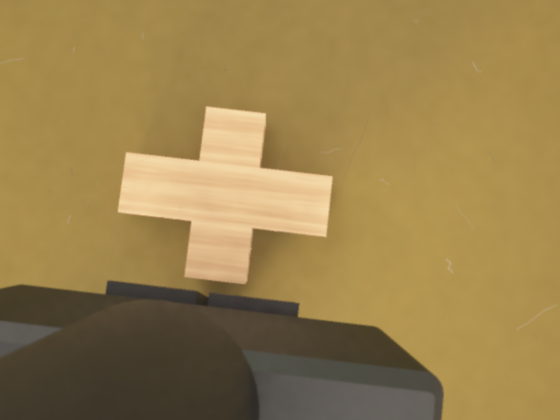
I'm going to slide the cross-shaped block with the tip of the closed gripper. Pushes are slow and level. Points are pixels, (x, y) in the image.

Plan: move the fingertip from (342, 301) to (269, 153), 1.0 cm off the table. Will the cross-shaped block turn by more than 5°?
Yes.

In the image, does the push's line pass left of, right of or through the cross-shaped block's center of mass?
Right of it

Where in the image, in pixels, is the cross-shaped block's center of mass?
(227, 195)
